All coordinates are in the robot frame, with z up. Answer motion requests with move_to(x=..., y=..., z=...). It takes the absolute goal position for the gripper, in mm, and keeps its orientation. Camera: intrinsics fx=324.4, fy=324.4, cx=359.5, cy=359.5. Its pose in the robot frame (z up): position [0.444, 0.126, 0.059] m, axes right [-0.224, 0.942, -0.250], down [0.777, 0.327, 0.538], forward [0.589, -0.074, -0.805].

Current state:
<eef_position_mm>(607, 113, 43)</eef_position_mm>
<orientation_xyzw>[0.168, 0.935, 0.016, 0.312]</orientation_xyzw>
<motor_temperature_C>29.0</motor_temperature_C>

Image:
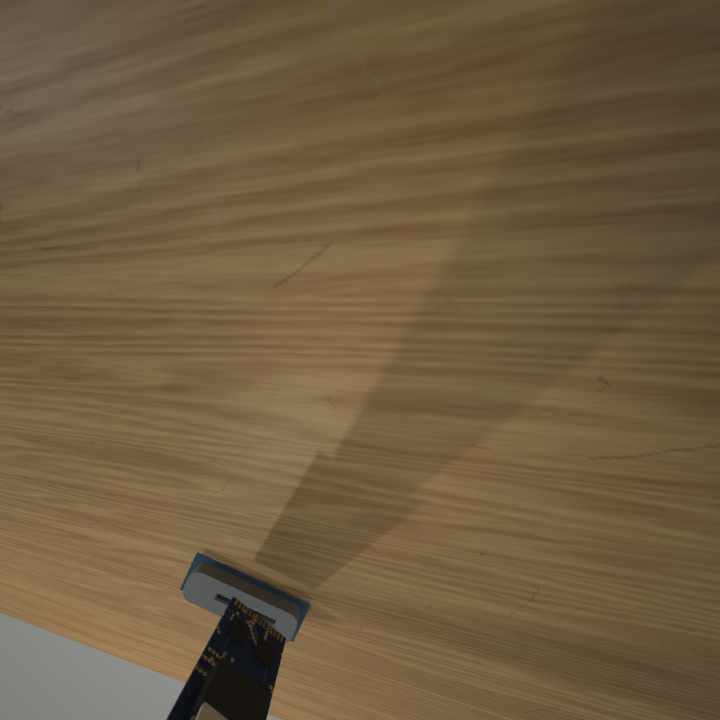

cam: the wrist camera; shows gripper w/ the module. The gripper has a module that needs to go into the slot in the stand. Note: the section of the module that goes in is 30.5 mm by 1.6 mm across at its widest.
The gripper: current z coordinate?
43
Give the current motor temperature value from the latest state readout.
29.0 C
